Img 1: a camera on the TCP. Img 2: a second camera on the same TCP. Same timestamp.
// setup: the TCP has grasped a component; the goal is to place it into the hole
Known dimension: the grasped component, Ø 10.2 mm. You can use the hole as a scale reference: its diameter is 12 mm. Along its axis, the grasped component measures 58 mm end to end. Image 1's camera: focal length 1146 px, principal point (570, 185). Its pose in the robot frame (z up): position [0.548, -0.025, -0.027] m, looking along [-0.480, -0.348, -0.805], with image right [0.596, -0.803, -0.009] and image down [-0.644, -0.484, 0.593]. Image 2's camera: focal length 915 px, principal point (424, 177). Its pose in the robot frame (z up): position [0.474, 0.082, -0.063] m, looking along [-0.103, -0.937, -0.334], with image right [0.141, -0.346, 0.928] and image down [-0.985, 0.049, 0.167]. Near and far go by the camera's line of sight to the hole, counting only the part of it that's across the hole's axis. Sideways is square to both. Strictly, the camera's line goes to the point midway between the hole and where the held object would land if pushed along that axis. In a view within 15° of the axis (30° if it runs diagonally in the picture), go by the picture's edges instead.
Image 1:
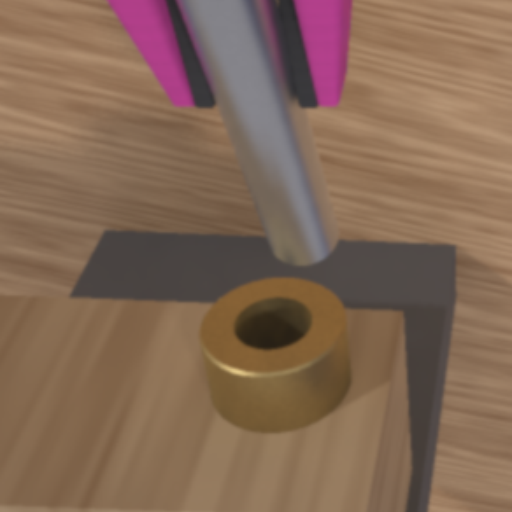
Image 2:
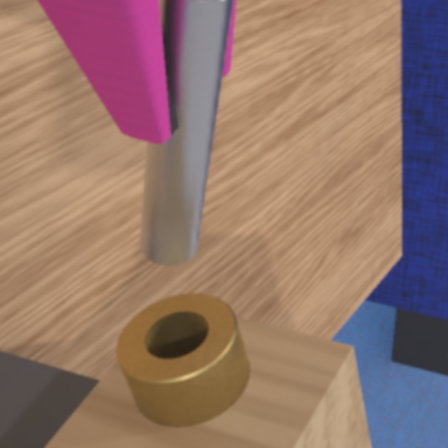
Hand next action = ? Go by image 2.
Swing the component's rear end 14° to the left and 16° further from the camera, pivoting on its leading end. Move the component 3.8 mm to the left and 4.9 mm nearer to the camera. Then slide it straight in.
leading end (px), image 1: (304, 235)
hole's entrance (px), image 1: (273, 322)
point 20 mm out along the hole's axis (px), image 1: (258, 222)
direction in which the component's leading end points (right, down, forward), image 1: [-0.03, 0.54, 0.84]
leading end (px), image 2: (168, 243)
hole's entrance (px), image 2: (176, 334)
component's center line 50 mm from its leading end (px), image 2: (193, 23)
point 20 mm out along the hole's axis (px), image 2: (148, 254)
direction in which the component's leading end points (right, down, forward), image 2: [-0.26, 0.67, 0.69]
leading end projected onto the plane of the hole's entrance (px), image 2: (191, 310)
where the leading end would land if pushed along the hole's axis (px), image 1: (314, 320)
